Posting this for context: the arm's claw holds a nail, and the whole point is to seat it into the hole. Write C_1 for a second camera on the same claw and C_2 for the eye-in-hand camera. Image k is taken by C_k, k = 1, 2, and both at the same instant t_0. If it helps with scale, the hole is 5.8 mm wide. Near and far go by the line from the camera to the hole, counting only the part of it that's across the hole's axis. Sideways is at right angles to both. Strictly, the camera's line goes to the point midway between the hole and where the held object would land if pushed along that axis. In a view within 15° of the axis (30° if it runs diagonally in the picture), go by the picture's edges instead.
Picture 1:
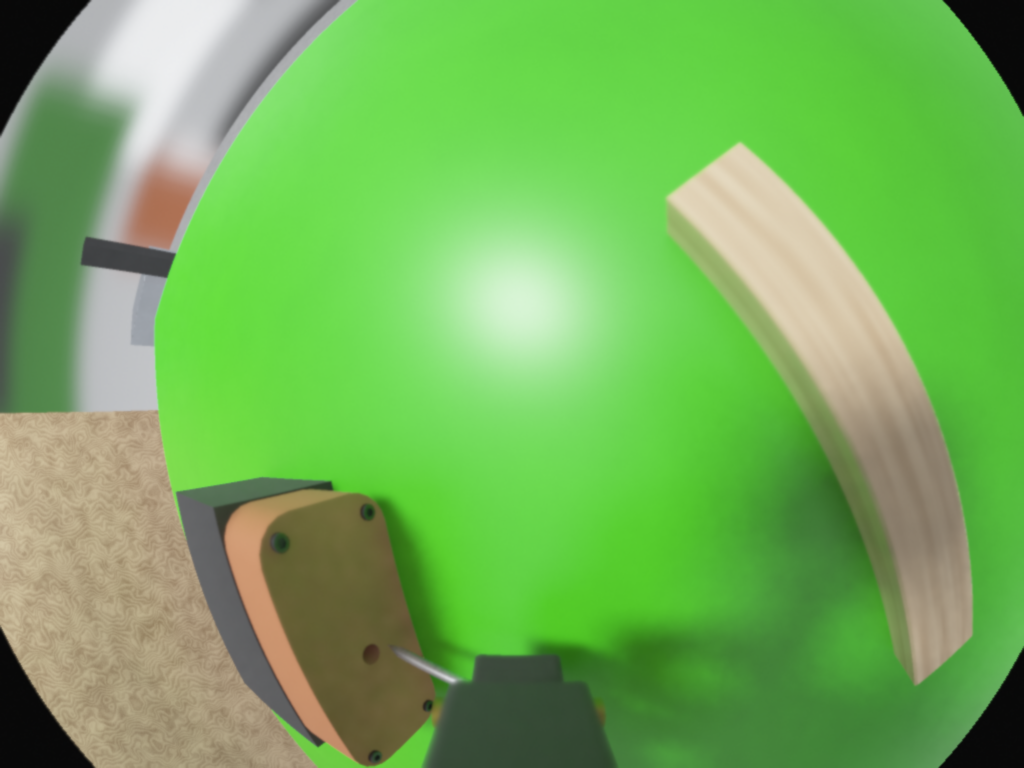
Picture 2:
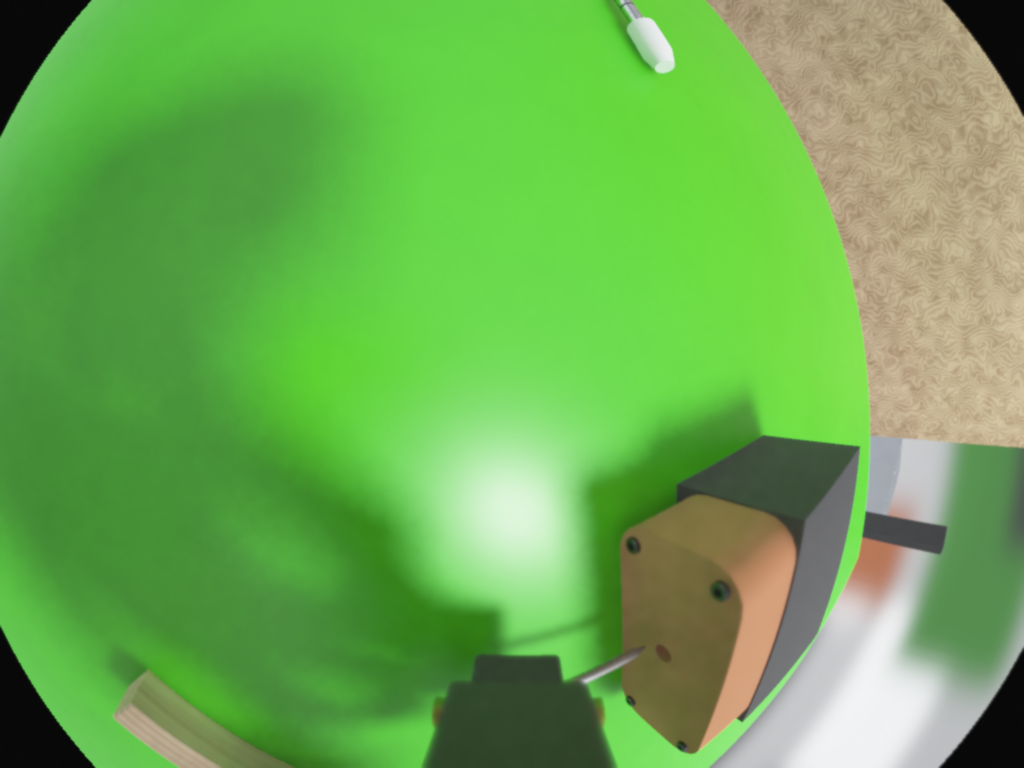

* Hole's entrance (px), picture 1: (371, 654)
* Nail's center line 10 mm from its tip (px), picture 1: (419, 661)
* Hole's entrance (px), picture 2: (663, 653)
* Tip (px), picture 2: (645, 646)
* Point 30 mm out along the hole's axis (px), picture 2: (552, 716)
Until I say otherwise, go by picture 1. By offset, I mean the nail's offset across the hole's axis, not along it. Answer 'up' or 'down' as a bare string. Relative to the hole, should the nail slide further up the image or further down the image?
down
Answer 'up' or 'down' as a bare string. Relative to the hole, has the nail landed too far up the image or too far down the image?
up
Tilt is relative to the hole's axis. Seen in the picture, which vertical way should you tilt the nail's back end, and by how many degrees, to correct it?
Up, 9°
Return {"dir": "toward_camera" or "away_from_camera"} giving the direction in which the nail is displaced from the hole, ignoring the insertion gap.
{"dir": "away_from_camera"}
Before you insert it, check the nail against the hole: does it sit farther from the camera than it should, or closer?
Farther
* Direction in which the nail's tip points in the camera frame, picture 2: [0.89, 0.01, 0.45]
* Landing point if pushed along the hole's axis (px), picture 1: (384, 643)
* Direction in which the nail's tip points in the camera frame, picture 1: [-0.89, -0.01, 0.45]
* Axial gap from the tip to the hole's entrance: 1.2 mm
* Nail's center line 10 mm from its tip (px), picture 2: (615, 662)
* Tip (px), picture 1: (388, 644)
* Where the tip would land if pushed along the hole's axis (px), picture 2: (649, 643)
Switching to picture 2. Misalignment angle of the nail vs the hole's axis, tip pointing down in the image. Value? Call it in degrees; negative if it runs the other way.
2
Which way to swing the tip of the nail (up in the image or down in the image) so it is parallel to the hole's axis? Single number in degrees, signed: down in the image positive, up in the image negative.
-2
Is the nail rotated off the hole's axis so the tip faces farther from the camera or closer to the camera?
Farther
